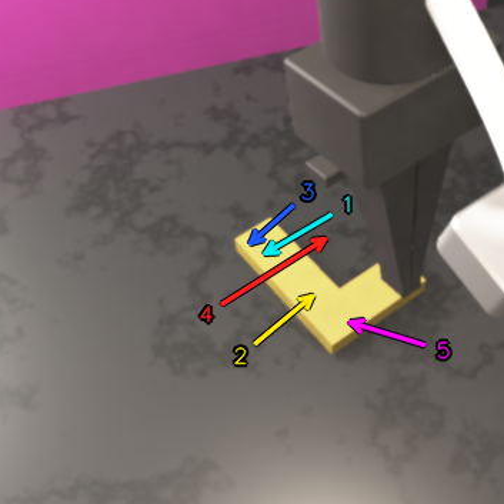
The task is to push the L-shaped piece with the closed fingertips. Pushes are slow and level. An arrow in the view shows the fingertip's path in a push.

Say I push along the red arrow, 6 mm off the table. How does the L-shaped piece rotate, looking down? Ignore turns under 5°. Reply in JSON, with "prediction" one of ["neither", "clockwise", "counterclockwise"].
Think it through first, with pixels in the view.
The push goes from [222, 303] to [324, 239].
In the view, it goes mostly right.
The center of mass is at [325, 285].
The push's line passes above the center of mass.
Pushing right, above the center of mass, turns it clockwise.
Answer: {"prediction": "clockwise"}
